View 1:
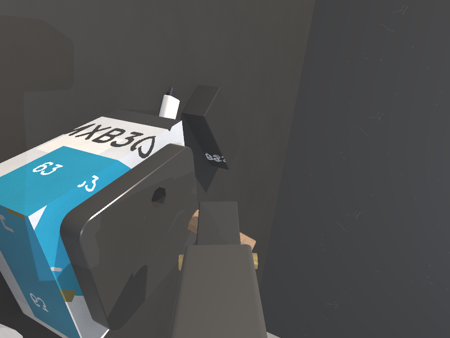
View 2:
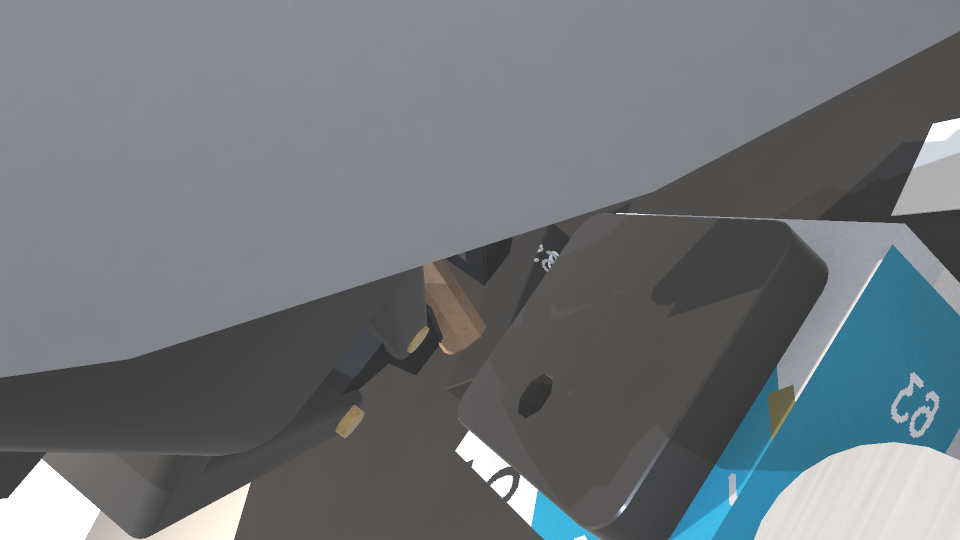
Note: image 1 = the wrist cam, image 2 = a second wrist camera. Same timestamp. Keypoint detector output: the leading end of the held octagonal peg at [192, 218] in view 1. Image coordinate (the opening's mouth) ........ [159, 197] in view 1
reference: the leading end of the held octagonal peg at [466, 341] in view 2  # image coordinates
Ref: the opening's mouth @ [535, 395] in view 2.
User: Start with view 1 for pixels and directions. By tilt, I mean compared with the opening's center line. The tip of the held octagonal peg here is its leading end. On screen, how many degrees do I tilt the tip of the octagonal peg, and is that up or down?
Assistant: 11.1°, down
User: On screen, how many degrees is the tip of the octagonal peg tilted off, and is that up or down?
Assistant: 11.1°, up
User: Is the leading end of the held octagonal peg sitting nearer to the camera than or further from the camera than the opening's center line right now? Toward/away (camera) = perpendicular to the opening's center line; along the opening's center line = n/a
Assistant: Nearer
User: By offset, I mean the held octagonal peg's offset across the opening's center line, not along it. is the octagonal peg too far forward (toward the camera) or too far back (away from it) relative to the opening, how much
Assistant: too far forward, 4.2 mm
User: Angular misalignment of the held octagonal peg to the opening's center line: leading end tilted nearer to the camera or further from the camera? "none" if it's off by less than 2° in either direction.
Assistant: Nearer
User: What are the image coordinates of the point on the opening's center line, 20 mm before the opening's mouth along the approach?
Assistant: [193, 208]
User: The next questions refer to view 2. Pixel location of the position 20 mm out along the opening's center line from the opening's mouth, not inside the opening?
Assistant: [468, 347]
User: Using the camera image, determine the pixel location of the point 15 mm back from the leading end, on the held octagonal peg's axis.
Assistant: [426, 281]
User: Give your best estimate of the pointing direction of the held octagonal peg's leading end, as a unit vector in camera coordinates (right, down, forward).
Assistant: [0.53, 0.83, 0.19]
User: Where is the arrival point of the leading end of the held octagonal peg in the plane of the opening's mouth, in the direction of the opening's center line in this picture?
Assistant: [548, 401]
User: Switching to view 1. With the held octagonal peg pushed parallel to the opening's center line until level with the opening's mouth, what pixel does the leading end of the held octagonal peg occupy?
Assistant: [151, 205]
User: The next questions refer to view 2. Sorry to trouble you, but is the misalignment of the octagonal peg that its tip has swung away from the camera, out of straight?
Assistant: No
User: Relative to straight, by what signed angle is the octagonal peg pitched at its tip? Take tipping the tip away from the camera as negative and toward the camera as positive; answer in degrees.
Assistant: +5.9°
